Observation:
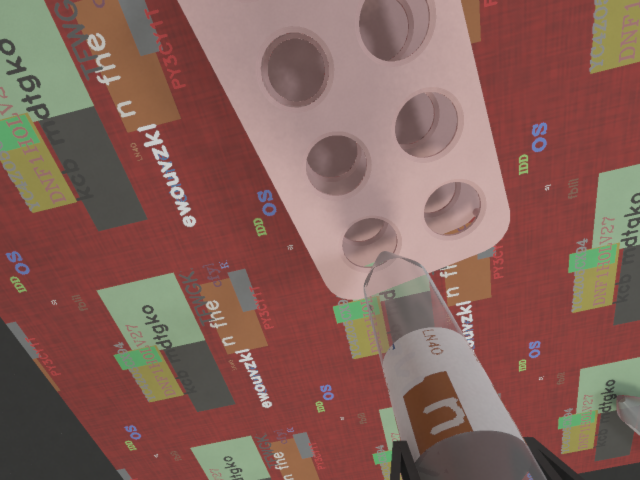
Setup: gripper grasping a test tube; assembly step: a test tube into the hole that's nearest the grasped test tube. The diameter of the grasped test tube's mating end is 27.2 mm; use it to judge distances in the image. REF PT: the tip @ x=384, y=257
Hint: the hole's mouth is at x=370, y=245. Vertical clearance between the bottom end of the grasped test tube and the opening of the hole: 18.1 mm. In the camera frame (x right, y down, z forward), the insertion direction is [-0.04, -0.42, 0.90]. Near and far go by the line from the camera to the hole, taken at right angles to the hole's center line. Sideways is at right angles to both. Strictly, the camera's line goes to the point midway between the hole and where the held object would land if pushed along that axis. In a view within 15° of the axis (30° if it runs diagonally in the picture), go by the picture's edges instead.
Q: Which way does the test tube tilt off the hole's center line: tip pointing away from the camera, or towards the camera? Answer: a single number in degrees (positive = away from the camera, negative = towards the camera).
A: -1
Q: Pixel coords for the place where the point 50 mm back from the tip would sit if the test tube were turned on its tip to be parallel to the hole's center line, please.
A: x=414, y=325
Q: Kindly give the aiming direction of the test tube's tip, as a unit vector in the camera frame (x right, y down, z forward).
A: [-0.04, -0.45, 0.89]
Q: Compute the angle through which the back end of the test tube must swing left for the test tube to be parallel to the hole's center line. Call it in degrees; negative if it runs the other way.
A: -1
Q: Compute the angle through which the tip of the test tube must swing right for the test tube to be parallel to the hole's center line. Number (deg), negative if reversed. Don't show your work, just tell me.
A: -1
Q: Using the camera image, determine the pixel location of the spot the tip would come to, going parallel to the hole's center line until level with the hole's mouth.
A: x=377, y=240
